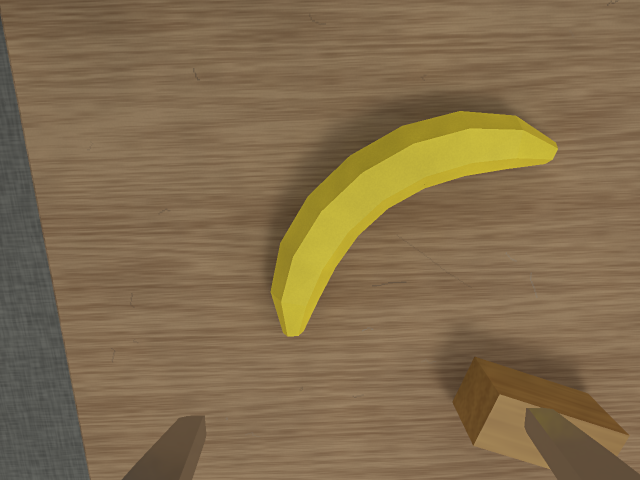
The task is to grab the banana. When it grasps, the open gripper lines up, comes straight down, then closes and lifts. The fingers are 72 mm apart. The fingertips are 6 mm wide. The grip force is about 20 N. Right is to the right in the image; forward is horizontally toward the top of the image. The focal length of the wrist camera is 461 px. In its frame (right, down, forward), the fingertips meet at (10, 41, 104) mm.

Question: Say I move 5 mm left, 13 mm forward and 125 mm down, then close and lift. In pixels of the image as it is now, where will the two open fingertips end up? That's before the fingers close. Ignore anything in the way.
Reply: (253, 233) and (403, 230)

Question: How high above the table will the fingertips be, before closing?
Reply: 23 mm

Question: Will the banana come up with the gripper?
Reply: No.

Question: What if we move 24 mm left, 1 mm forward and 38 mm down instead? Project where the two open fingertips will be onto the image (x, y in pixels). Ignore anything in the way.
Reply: (155, 342) and (392, 336)

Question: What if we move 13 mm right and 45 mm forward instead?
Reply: (254, 229) and (613, 222)
